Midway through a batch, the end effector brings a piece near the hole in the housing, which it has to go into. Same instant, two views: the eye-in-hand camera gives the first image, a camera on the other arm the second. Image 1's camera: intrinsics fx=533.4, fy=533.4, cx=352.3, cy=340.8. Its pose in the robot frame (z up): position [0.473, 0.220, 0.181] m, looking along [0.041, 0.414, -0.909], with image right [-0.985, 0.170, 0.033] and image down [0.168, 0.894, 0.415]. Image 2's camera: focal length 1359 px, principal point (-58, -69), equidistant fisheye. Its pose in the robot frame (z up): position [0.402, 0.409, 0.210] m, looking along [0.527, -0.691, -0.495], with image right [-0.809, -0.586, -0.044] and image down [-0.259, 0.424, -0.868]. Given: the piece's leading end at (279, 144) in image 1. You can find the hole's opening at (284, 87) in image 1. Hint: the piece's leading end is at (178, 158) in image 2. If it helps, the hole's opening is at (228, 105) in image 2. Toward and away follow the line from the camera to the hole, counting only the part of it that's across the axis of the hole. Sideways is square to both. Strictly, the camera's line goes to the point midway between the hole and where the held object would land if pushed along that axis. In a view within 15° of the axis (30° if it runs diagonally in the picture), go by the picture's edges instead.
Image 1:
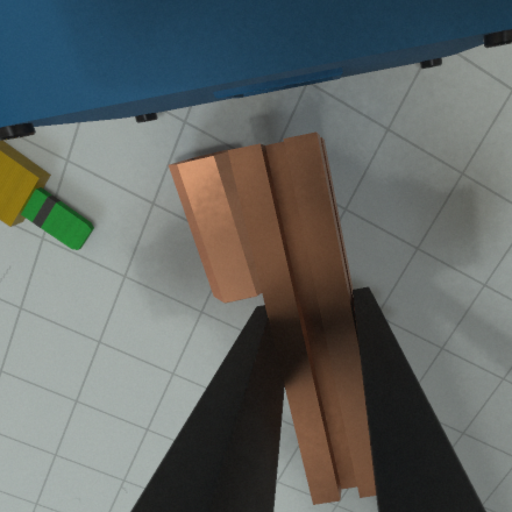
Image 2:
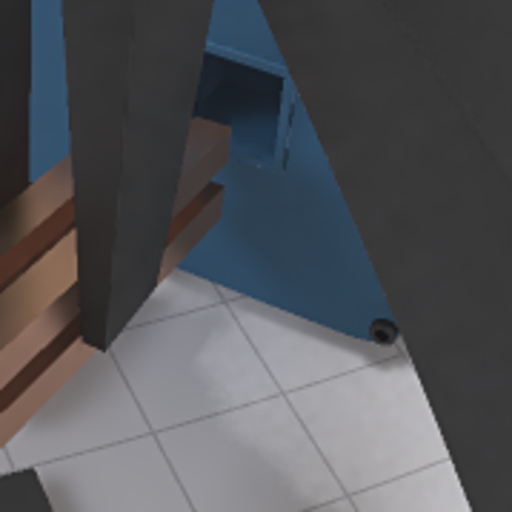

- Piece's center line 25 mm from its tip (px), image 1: (301, 249)
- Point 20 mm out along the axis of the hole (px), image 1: (303, 182)
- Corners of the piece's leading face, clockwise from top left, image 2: (136, 98), (232, 127), (220, 218), (128, 187)
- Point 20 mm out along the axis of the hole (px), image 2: (180, 162)
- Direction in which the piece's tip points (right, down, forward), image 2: [0.57, -0.29, 0.77]
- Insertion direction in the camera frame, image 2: [0.59, -0.42, 0.69]
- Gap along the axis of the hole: 11.4 mm
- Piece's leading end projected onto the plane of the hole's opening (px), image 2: (205, 127)
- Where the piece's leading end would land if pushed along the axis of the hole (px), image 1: (268, 91)

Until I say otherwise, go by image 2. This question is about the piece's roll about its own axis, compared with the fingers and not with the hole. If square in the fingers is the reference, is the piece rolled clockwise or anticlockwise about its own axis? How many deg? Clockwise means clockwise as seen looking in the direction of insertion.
3 degrees anticlockwise

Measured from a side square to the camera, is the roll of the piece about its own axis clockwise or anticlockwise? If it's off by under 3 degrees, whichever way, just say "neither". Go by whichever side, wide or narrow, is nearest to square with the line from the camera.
Anticlockwise

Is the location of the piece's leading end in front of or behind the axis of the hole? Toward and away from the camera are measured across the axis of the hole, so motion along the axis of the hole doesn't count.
Behind

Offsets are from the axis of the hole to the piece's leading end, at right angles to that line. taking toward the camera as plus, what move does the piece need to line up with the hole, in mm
+8.3 mm

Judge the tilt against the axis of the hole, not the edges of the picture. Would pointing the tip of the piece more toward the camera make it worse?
No

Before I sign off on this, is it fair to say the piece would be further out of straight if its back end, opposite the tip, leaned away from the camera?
No
